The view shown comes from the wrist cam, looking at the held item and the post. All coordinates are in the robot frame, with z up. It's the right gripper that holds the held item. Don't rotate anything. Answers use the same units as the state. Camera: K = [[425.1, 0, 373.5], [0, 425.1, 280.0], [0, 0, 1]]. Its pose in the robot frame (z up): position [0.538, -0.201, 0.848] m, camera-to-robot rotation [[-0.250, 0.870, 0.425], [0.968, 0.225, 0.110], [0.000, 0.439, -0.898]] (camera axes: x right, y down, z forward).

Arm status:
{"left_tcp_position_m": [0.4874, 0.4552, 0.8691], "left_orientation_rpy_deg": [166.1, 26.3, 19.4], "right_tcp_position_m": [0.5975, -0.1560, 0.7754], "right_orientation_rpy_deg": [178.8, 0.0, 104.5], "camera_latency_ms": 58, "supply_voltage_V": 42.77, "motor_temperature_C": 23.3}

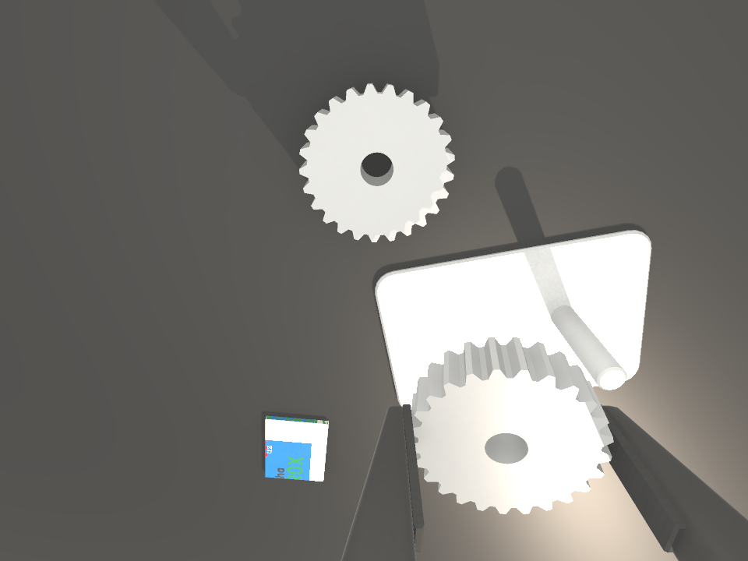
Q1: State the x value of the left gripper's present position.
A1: 0.4874
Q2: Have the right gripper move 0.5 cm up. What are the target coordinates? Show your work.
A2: Now at [0.5975, -0.1560, 0.7754]
Move by [0.0000, 0.0000, 0.0050]
x: 0.5975 + 0.0000 = 0.5975
y: -0.1560 + 0.0000 = -0.1560
z: 0.7754 + 0.0050 = 0.7804
Answer: [0.5975, -0.1560, 0.7804]
